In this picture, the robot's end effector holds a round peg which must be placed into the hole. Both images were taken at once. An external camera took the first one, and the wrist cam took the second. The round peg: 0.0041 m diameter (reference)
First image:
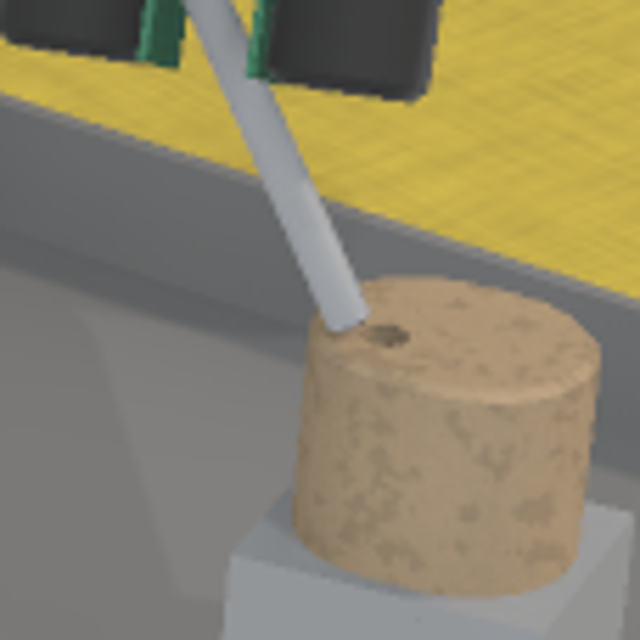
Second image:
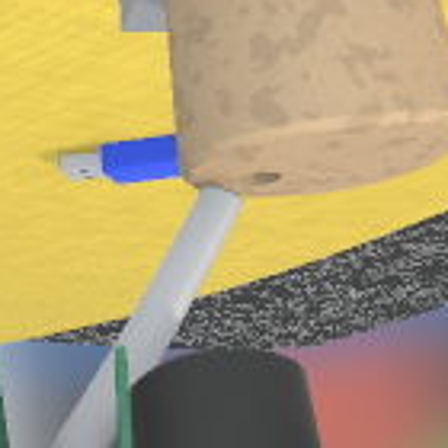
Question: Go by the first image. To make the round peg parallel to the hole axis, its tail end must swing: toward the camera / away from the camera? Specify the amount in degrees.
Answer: Toward, 7°
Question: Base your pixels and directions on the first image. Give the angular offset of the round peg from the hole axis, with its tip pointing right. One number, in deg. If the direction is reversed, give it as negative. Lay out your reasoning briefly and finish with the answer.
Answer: Tip at (351, 324)
30 mm back along its center line: (219, 28)
If it were straight, that would be at (380, 19)
The difference has a component of 160.1 px left
At about 11.32 px/mm, that's 160.1 / 11.32 = 14.1 mm
Its tail end leans asin(14.1 / 30) = 28° that way, so its tip points right
Answer: 28
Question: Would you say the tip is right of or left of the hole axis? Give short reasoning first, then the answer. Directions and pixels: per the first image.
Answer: Tip at (351, 324), hole at (384, 335)
Gap along the axis ≈ 0.9 mm
Pushed straight in, it lands at (350, 333)
Its miss has a component of 34.3 px left
Scale that way ≈ 11.11 px/mm
Offset = 34.3 / 11.11 = 3.1 mm
Answer: Left
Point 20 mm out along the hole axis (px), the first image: (404, 134)
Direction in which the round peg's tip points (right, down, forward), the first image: [0.41, 0.85, 0.33]
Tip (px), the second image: (224, 193)
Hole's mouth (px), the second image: (257, 179)
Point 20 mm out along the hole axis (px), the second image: (281, 376)
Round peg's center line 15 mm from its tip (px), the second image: (152, 326)
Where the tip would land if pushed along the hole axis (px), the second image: (223, 184)
